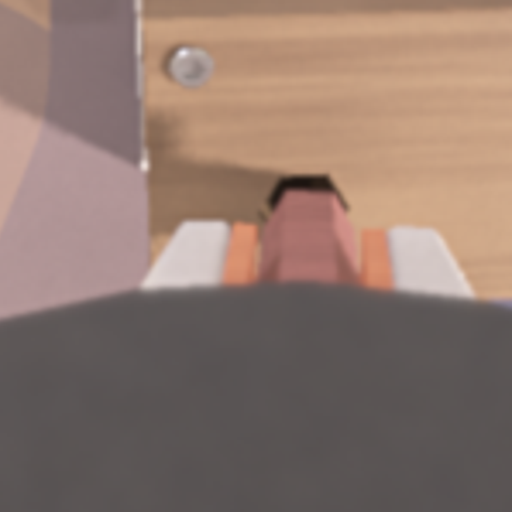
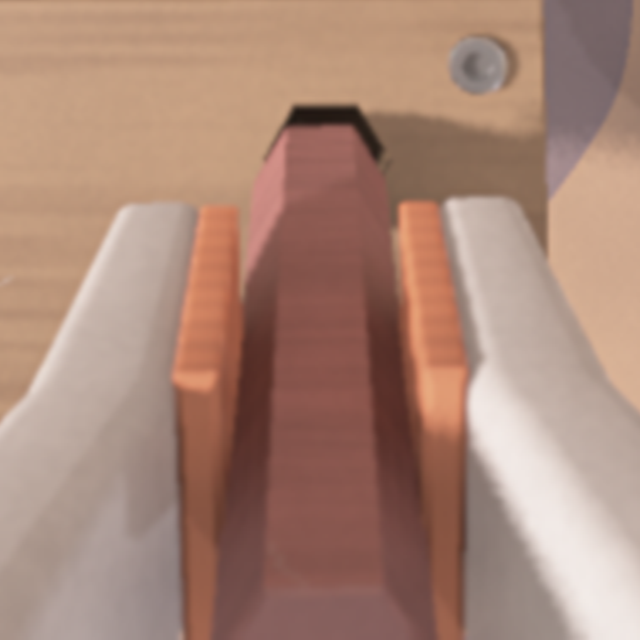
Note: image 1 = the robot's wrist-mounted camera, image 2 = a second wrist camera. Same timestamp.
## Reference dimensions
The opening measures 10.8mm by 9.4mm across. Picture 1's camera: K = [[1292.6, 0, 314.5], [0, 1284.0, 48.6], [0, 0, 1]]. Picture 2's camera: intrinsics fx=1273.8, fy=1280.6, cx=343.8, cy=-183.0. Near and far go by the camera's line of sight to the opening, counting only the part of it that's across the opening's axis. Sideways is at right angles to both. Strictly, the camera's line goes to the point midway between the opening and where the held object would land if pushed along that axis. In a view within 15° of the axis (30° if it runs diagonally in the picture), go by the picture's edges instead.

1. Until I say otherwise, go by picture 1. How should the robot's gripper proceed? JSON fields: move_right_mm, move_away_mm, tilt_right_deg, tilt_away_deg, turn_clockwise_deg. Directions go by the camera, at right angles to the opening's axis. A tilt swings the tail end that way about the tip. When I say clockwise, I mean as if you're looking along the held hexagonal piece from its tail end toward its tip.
{"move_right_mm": 0.0, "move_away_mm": 0.0, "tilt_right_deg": 5, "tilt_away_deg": 11, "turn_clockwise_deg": -2}
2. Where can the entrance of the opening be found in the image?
[304, 210]
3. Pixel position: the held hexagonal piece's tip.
[309, 229]
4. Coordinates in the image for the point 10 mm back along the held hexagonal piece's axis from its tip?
[308, 260]
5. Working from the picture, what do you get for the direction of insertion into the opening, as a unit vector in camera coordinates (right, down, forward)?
[-0.13, -0.34, 0.93]
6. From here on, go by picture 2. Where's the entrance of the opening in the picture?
[327, 160]
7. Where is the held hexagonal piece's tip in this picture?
[319, 178]
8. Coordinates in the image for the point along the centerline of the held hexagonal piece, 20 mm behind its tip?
[321, 328]
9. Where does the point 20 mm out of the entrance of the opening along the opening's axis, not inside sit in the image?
[290, 253]
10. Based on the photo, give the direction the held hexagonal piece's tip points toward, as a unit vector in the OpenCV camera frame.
[-0.02, -0.20, 0.98]
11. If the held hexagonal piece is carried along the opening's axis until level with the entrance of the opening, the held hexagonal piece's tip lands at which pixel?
[327, 159]
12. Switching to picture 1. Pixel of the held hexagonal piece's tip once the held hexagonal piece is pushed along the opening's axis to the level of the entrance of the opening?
[304, 210]
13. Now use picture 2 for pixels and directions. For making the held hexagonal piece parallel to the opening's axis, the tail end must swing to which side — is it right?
no
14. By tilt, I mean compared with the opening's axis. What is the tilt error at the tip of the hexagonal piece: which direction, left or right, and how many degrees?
Left, 10°
